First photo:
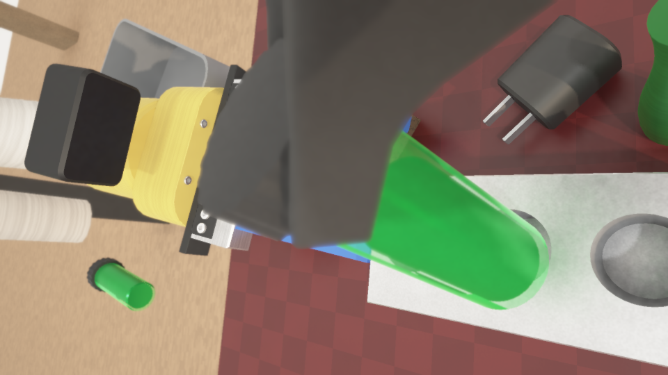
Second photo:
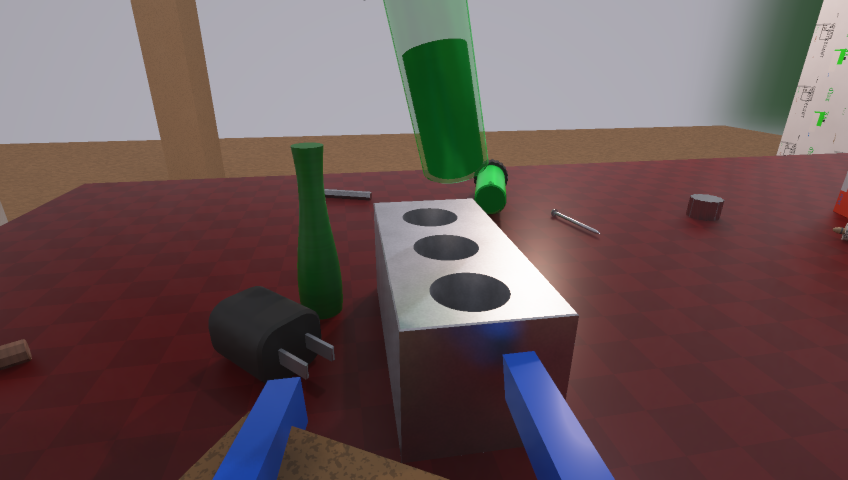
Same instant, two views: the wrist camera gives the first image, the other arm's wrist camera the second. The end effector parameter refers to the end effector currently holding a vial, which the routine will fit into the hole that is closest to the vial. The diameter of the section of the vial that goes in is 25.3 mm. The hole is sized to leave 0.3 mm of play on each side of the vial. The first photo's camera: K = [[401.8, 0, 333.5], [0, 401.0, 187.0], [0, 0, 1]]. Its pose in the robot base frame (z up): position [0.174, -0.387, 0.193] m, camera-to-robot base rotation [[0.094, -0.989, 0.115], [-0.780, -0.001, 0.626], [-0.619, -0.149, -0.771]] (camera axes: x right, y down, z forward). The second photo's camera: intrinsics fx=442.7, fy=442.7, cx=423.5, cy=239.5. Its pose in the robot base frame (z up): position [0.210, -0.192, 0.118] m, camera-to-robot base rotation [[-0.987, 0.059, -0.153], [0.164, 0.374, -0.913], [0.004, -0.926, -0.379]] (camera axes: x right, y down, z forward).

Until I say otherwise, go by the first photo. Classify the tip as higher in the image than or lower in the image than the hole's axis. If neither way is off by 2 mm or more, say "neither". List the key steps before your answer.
Tip at (501, 262), hole at (508, 247)
Gap along the axis ≈ 29.9 mm
Pushed straight in, it lands at (528, 263)
Its miss has a component of 16.1 px down in the image
Scale that way ≈ 3.07 px/mm
Offset = 16.1 / 3.07 = 5.2 mm
Answer: Lower
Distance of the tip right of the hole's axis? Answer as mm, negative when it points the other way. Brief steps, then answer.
Tip at (501, 262), hole at (508, 247)
Gap along the axis ≈ 29.9 mm
Pushed straight in, it lands at (528, 263)
Its miss has a component of 18.6 px right
Scale that way ≈ 3.22 px/mm
Offset = 18.6 / 3.22 = 5.8 mm
Answer: 5.8
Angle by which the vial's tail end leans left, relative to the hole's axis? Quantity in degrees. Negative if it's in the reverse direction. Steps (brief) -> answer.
Tip at (501, 262)
50 mm back along its center line: (376, 192)
If it were straight, that would be at (414, 261)
The difference has a component of 43.2 px left
At about 4.77 px/mm, that's 43.2 / 4.77 = 9.1 mm
Its tail end leans asin(9.1 / 50) = 10° that way, so its tip points right
Answer: 10
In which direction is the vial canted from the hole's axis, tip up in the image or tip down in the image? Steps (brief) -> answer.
Tip at (501, 262)
50 mm back along its center line: (376, 192)
If it were straight, that would be at (414, 261)
The difference has a component of 72.6 px up in the image
At about 5.41 px/mm, that's 72.6 / 5.41 = 13.4 mm
Its tail end leans asin(13.4 / 50) = 16° that way, so its tip points down in the image
Answer: Down
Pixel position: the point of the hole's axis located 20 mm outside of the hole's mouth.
(489, 244)
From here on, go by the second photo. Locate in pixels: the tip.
(455, 167)
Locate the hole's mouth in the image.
(446, 246)
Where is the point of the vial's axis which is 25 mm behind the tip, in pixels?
(444, 105)
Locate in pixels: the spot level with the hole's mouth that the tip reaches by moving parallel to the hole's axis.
(453, 240)
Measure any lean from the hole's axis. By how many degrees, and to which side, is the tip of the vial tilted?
11° to the right
